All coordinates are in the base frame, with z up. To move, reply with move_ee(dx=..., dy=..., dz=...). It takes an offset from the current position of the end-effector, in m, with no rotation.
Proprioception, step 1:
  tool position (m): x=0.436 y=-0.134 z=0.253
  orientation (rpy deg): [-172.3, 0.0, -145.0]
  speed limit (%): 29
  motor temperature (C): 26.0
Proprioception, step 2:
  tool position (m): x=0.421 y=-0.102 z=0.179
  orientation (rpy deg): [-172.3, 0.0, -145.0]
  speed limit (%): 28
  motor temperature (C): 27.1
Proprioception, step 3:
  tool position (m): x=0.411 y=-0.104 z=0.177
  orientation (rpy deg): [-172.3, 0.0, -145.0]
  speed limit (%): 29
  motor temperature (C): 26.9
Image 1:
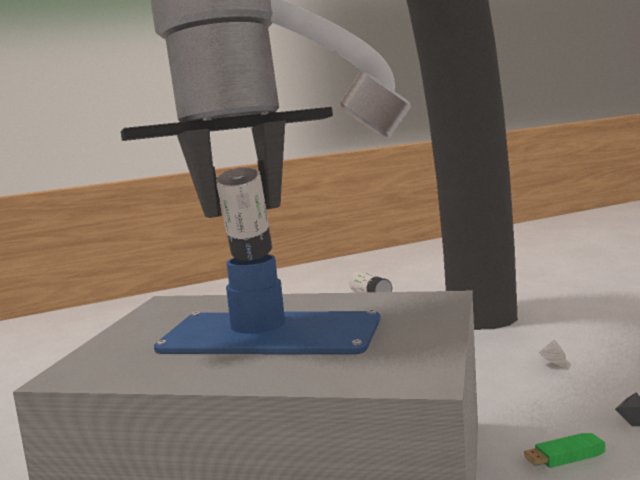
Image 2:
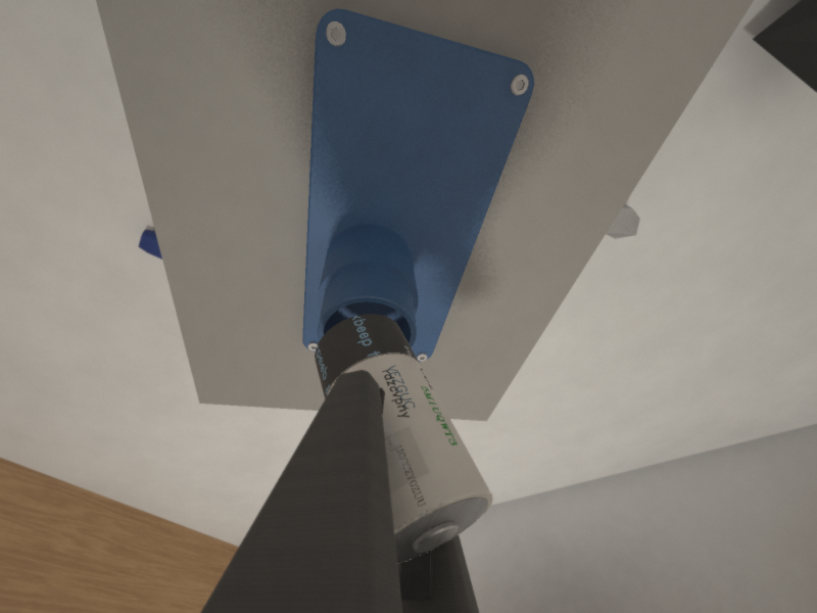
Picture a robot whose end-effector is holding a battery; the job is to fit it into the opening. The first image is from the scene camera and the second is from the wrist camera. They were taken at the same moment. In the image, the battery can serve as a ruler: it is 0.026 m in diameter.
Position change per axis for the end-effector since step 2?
x=-0.010 y=-0.002 z=-0.002
